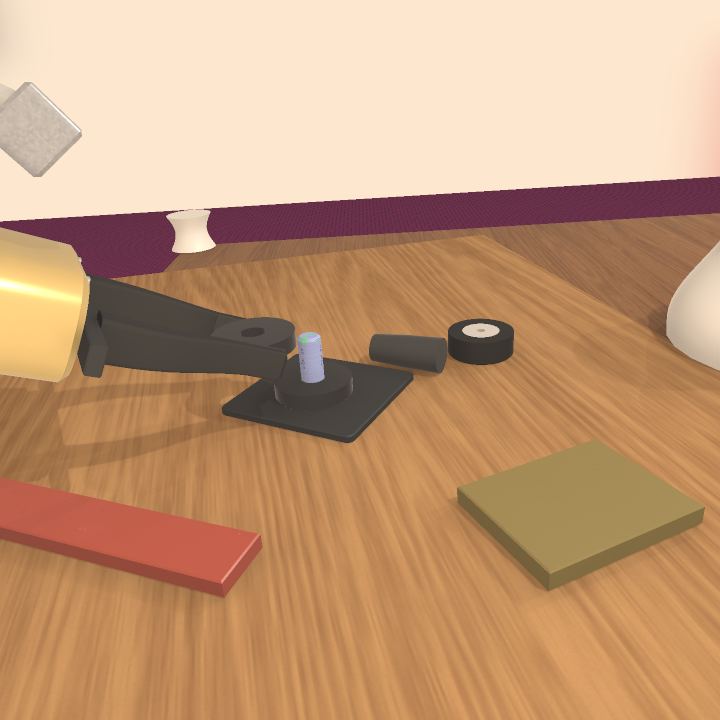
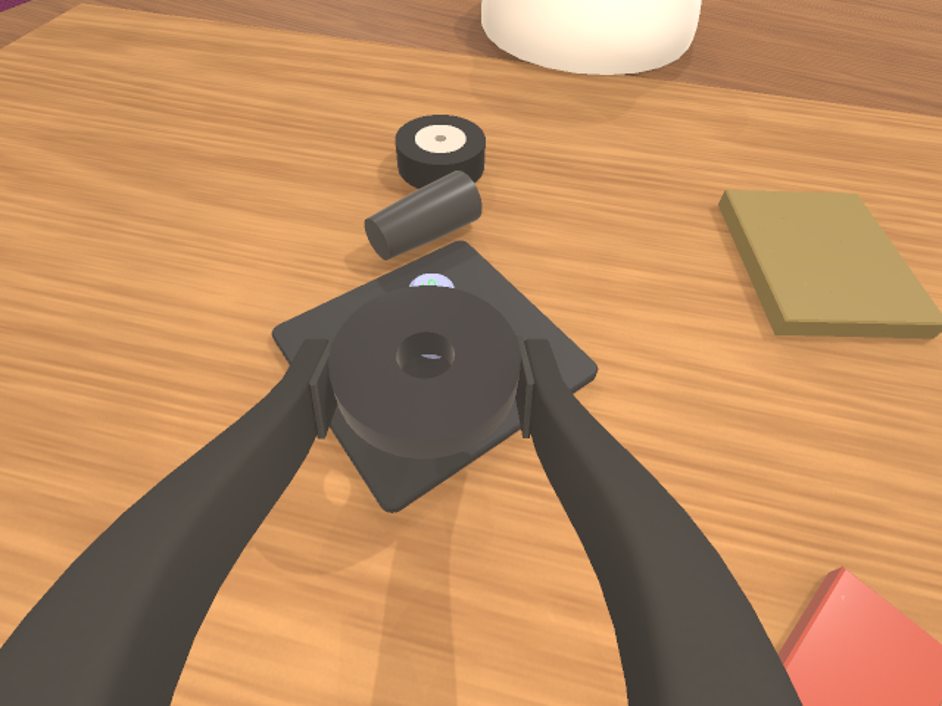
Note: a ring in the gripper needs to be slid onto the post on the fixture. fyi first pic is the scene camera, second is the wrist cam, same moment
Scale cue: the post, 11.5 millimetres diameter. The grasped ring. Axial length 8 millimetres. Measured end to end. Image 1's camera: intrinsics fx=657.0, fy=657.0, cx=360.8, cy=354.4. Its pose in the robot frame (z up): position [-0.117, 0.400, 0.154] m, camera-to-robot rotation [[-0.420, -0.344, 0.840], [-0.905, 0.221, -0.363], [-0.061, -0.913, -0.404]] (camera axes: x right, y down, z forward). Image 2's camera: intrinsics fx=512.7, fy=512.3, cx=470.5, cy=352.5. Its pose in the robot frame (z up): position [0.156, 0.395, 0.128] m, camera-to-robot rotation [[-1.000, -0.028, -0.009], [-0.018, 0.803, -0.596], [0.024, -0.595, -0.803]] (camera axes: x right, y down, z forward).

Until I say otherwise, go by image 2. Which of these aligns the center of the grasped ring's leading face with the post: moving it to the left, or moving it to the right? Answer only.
Right
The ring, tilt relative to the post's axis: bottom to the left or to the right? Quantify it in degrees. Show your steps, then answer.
Bottom at (427, 376)
10 mm back along its center line: (425, 348)
If it were straight, that would be at (425, 348)
The difference has a component of 0.0 px to the right
At about 4.96 px/mm, that's 0.0 / 4.96 = 0.0 mm
Its back end leans asin(0.0 / 10) = 0° that way
So: 0 deg
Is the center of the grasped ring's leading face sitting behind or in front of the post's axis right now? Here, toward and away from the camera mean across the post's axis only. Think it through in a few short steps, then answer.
Image 2: bottom at (427, 376), post at (431, 285)
Image 1: bottom at (255, 347), post at (308, 335)
Let g be the gap along the axis, d the offset away from image 2's camera, and s the offset to the right in image 2
s ≈ -2.3 mm
In image 2 it looks -19.5 mm out along the axis: 0.7 g + 0.72 d + 0.01 s = -19.5
In image 1 it looks -25.6 mm across the axis (right is positive): 0.9 d + 0.43 s = -25.6
Solving: g = 0.3 mm, d = -27.3 mm
So: In front
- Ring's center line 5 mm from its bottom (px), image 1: (253, 338)
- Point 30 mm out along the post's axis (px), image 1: (302, 276)
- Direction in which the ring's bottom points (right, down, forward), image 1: [0.06, 0.91, 0.40]
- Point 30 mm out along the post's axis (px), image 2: (425, 182)
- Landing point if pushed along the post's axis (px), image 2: (427, 376)
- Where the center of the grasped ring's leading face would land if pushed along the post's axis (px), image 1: (255, 348)
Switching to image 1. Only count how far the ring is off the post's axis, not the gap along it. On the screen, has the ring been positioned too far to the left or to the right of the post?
It has been positioned too far to the left.
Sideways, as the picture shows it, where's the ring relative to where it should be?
Too far left
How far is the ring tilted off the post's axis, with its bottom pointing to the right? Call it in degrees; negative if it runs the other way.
0
